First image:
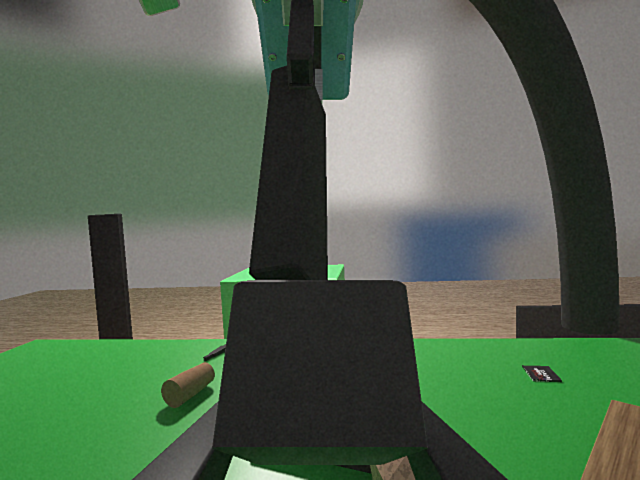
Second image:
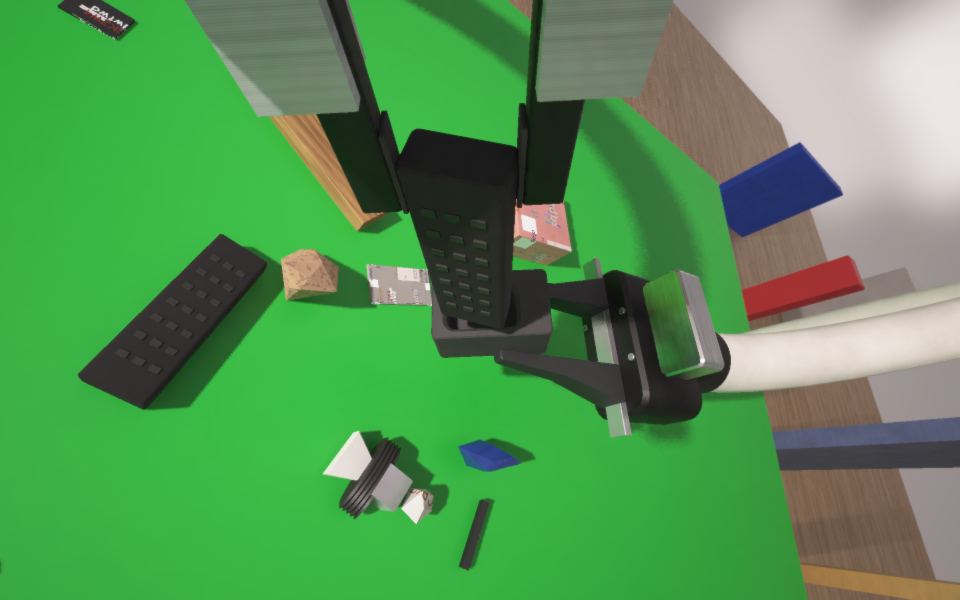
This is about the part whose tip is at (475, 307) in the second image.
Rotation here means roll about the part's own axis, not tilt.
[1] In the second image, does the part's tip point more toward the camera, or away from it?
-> away
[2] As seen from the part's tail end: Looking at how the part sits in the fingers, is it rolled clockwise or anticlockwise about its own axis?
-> clockwise
